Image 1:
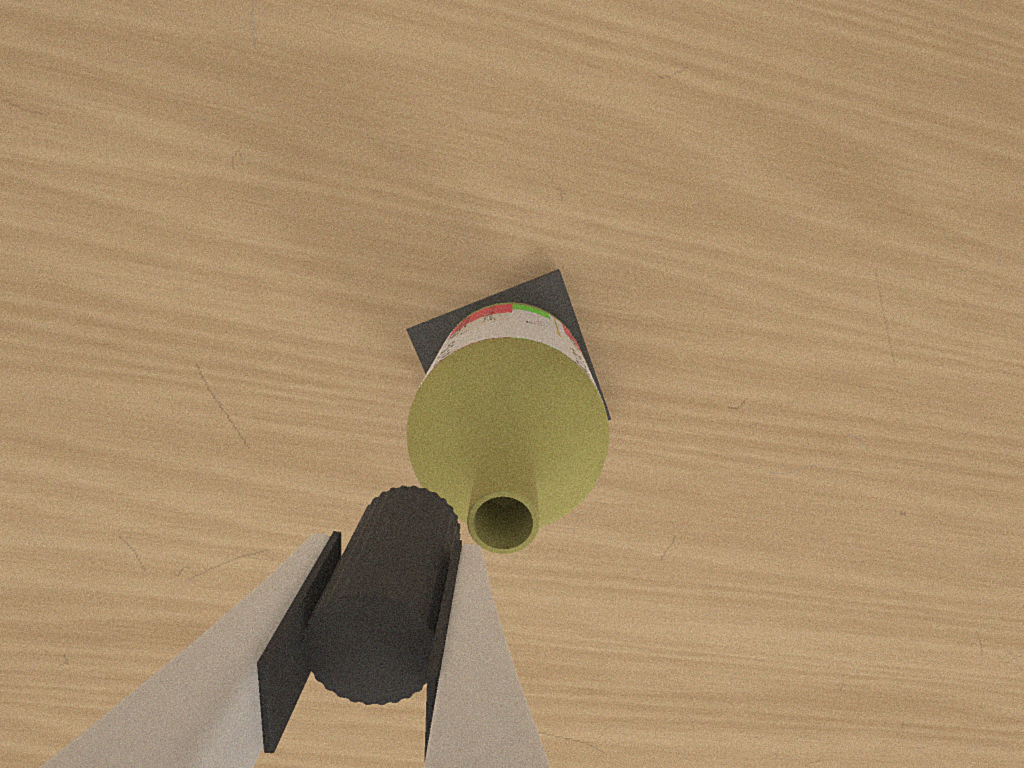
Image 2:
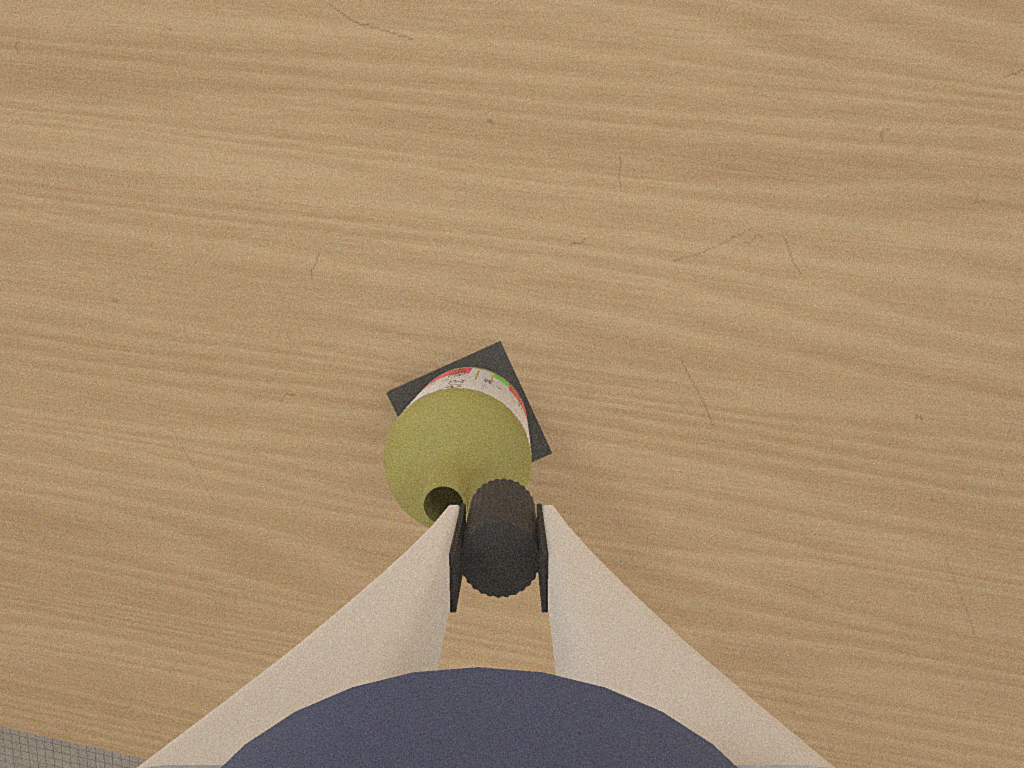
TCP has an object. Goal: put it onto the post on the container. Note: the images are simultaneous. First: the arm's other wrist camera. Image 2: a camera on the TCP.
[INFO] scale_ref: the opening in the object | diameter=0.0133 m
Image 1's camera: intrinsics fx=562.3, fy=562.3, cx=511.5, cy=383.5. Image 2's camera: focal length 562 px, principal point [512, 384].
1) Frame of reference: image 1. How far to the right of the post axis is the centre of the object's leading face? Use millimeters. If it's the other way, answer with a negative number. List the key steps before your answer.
Leading end at [411, 530], post at [503, 523]
Gap along the axis ≈ 3.7 mm
Pushed straight on, it lands at [415, 518]
Its miss has a component of 87.4 px left
Scale that way ≈ 5.68 px/mm
Offset = 87.4 / 5.68 = 15.4 mm
Answer: -15.4
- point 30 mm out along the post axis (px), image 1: [496, 650]
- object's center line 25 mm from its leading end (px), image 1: [375, 636]
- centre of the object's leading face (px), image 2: [502, 509]
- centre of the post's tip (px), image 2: [443, 505]
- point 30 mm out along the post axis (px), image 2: [426, 558]
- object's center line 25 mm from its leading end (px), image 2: [500, 554]
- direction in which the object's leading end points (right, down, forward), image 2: [0.00, -0.16, 0.99]
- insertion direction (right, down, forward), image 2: [0.00, -0.16, 0.99]
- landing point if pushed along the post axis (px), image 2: [502, 504]
